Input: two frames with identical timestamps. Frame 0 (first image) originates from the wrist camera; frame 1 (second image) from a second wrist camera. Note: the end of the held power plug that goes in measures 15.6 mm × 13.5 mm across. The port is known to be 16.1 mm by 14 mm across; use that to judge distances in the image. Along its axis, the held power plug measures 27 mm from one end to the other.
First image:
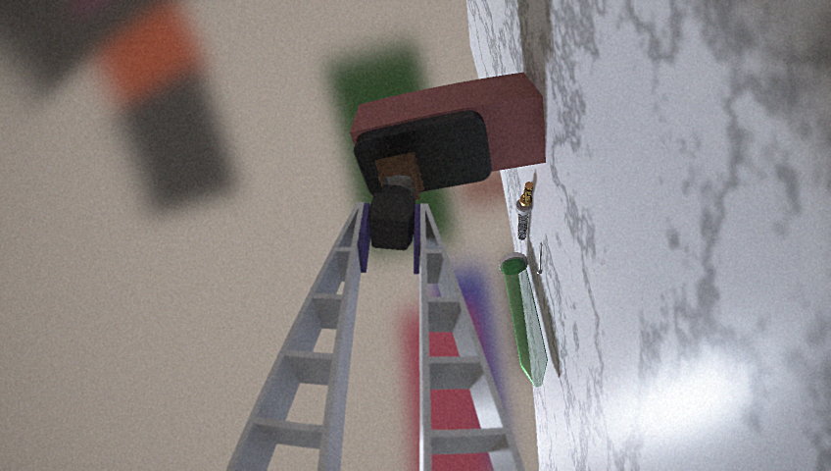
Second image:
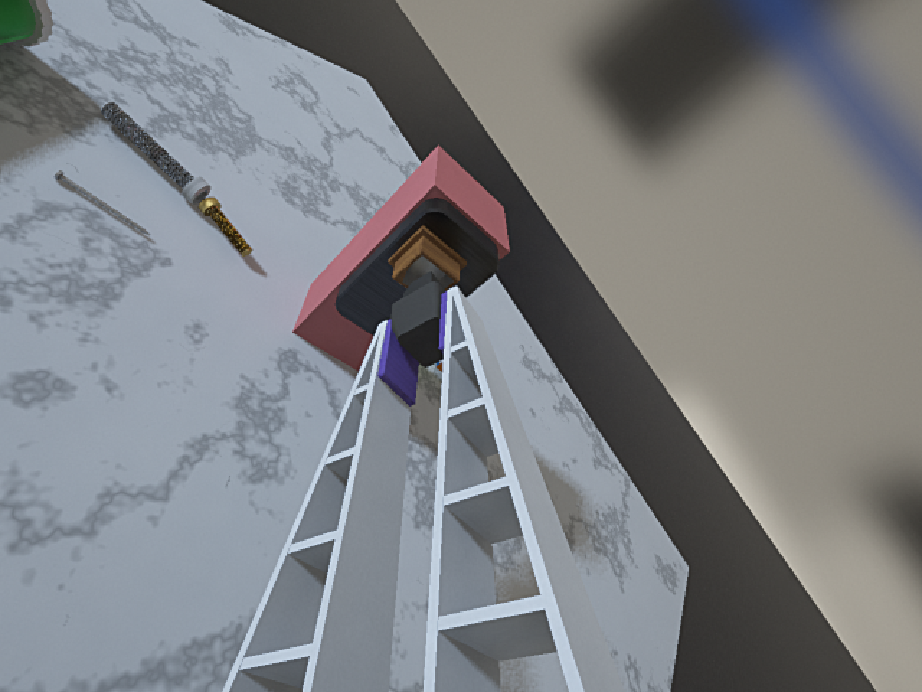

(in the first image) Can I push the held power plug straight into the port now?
No. Swing the held power plug's rear end 5.4° to the right, pivoting on its tip. Turn it 14.9° anticlockwise, as seen from its rear end. Shift the held power plug 1 mm to the right and 1 mm away from the viewer. Then guide it straight in.
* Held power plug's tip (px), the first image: (397, 198)
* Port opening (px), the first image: (399, 188)
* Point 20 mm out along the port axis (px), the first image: (398, 213)
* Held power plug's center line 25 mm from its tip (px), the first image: (389, 232)
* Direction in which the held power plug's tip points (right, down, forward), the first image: [0.09, -0.66, 0.75]
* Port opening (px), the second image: (426, 279)
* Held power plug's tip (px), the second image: (427, 294)
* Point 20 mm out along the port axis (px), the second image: (422, 313)
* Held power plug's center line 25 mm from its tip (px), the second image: (430, 339)
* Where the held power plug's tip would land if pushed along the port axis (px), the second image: (428, 280)
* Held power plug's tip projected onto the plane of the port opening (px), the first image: (398, 187)
